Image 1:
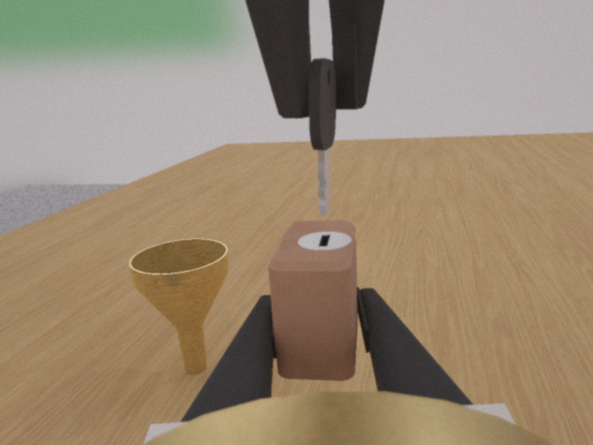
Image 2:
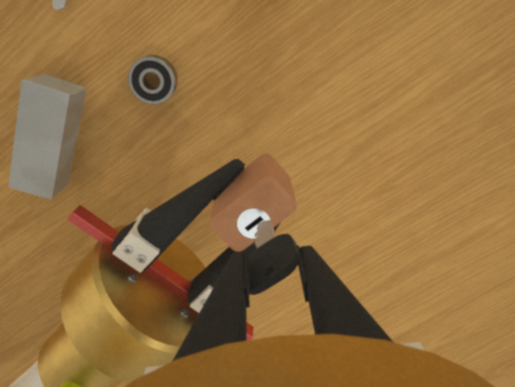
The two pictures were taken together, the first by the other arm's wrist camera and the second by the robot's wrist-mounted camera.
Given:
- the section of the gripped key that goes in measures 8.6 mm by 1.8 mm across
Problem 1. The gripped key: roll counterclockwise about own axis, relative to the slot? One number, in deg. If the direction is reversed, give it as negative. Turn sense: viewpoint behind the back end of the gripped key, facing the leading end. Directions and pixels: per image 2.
-5

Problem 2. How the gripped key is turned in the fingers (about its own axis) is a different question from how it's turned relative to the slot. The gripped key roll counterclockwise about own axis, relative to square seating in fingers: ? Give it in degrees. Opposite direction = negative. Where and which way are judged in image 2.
29

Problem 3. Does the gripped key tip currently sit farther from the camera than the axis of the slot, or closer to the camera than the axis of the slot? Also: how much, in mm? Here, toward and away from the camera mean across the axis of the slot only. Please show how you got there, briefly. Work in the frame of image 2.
Image 2: leading end at (262, 223), slot at (253, 223)
Image 1: leading end at (324, 213), slot at (324, 240)
Let g be the gap along the axis, d the offset away from image 2's camera, and s the offset to the right in image 2
s ≈ 3.5 mm
In image 2 it looks 0.1 mm out along the axis: 0.46 g + 0.89 d - 0.02 s = 0.1
In image 1 it looks 7.5 mm out along the axis: 0.94 g - 0.24 d + 0.24 s = 7.5
Solving: g = 6.3 mm, d = -3.1 mm
Answer: 3.1 mm closer

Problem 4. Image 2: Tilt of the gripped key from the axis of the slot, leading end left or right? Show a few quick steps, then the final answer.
Leading end at (262, 223)
30 mm back along its center line: (268, 263)
If it were straight, that would be at (264, 263)
The difference has a component of 4.7 px right
At about 2.82 px/mm, that's 4.7 / 2.82 = 1.7 mm
Its back end leans asin(1.7 / 30) = 3° that way, so its leading end points left
Answer: left
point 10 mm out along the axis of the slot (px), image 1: (322, 205)
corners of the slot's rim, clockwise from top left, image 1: (321, 235), (330, 234), (327, 246), (318, 246)
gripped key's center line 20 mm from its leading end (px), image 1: (323, 142)
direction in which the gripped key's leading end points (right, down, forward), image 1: [0.02, 0.96, 0.27]
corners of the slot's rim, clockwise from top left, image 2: (244, 227), (260, 215), (263, 219), (247, 231)
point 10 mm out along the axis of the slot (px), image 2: (254, 234)
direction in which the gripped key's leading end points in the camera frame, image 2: [-0.07, -0.40, 0.91]
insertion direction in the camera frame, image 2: [-0.02, -0.40, 0.92]
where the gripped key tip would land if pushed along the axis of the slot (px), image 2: (261, 217)
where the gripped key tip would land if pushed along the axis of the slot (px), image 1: (325, 234)

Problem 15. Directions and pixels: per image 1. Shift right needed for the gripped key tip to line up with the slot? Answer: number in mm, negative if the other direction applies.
-0.3
